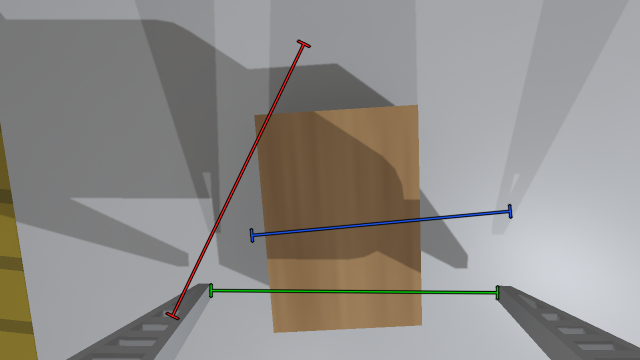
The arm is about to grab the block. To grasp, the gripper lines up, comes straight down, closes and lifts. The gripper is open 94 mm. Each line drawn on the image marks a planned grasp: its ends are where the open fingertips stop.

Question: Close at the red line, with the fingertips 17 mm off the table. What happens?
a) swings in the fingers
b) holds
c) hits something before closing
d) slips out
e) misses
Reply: d

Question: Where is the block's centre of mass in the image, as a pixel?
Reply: (340, 213)
